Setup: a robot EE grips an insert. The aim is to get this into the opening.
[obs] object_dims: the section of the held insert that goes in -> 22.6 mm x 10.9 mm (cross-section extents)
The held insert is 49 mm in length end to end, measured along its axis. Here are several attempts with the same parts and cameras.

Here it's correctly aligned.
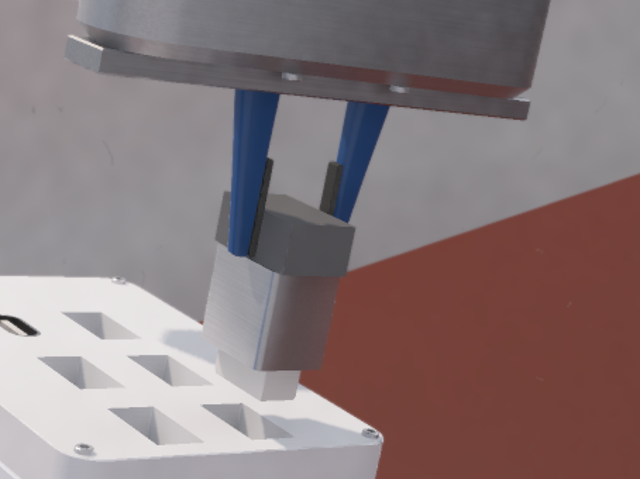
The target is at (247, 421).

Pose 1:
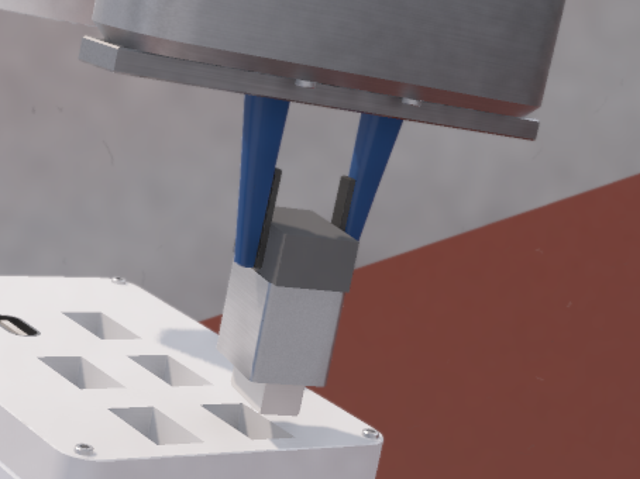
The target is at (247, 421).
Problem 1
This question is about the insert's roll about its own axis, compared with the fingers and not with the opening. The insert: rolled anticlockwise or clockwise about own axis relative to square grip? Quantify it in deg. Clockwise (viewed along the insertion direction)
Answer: Clockwise, 13°
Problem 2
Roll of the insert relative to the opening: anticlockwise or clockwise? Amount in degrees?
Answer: Clockwise, 13°
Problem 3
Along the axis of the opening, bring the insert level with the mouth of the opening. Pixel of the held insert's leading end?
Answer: (258, 428)

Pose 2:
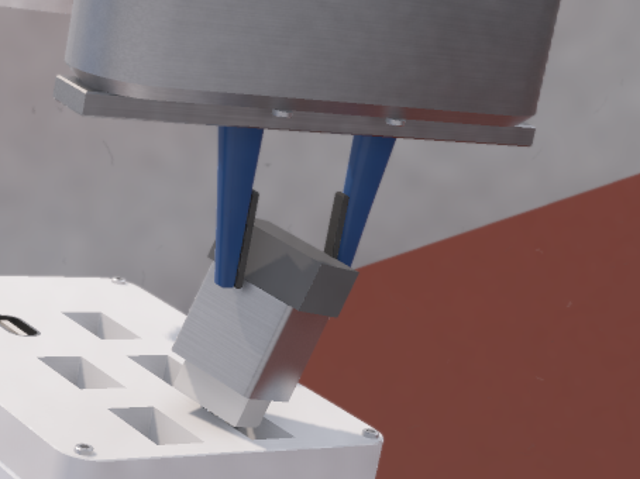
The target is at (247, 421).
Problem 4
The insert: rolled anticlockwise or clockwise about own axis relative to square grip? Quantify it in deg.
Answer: Anticlockwise, 22°
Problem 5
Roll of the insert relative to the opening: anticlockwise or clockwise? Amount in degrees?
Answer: Anticlockwise, 19°
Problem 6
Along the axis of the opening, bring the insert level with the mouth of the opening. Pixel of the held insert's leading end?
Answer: (212, 418)

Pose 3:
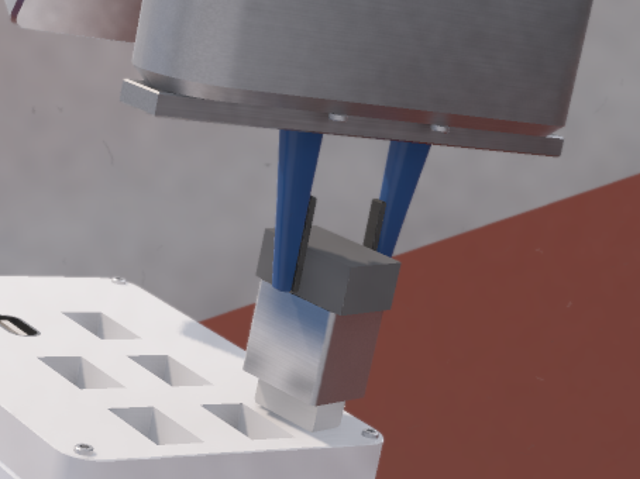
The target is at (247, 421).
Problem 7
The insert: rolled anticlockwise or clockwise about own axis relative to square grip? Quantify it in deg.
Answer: Anticlockwise, 11°
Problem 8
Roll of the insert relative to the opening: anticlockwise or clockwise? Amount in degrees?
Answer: Anticlockwise, 11°
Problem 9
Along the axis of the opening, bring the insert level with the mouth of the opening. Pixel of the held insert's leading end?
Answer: (295, 417)

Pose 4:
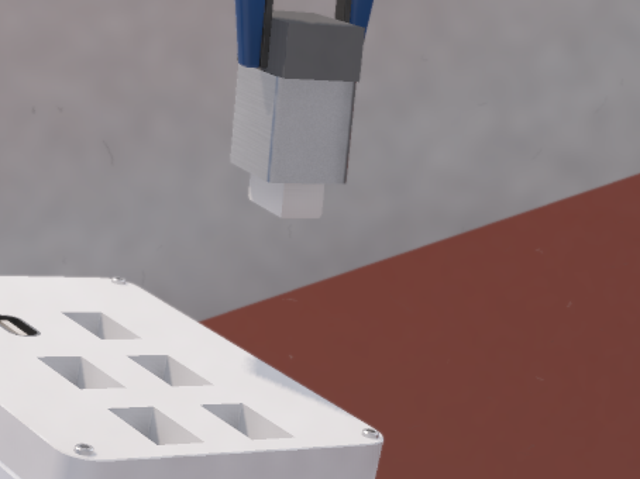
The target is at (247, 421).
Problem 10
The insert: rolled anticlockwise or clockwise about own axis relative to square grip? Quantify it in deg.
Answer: Clockwise, 11°
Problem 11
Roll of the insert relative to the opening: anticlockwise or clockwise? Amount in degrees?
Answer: Clockwise, 12°
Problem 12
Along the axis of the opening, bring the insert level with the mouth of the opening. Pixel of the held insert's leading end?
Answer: (240, 426)

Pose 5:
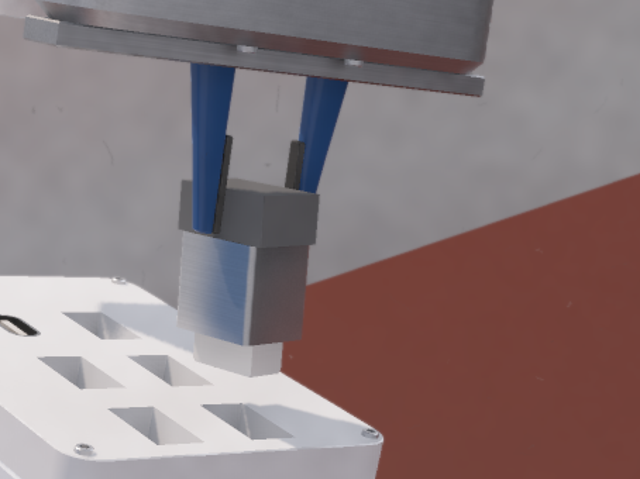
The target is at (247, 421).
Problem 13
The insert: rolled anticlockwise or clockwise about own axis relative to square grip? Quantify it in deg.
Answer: Anticlockwise, 9°
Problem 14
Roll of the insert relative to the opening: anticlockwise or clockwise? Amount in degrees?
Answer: Anticlockwise, 9°
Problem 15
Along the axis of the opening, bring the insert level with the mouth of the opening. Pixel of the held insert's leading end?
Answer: (228, 409)

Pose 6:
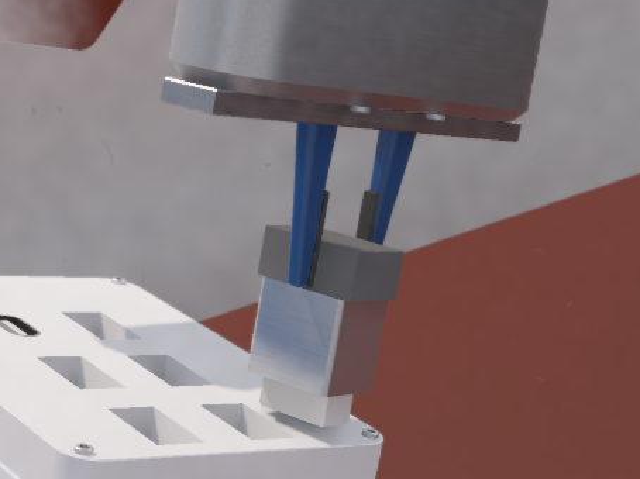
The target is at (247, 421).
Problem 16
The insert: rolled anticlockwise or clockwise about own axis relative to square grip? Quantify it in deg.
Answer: 0°
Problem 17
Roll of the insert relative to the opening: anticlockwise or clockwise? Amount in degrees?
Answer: Anticlockwise, 15°
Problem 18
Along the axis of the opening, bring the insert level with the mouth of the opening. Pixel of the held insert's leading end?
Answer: (301, 422)

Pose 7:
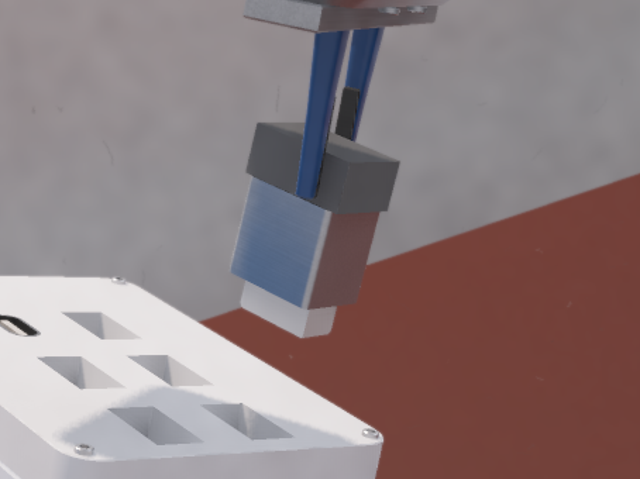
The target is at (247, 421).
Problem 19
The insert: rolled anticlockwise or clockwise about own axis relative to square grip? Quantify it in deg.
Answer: Clockwise, 26°
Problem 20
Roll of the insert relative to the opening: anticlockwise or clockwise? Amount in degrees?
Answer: Anticlockwise, 13°
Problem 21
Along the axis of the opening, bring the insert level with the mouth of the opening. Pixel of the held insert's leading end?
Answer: (262, 429)
